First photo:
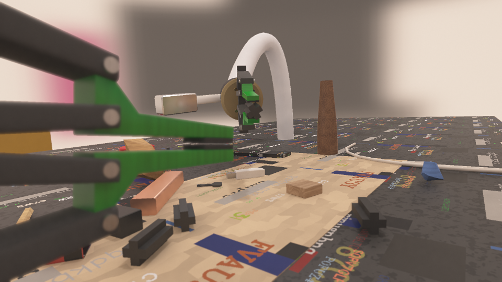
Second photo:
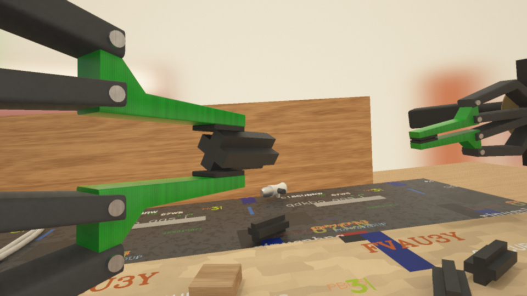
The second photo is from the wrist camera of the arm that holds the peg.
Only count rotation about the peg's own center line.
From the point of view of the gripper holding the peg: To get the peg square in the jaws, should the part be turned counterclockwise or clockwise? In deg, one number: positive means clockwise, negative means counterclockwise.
-30
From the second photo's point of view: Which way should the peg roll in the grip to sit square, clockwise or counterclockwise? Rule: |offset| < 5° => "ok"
counterclockwise
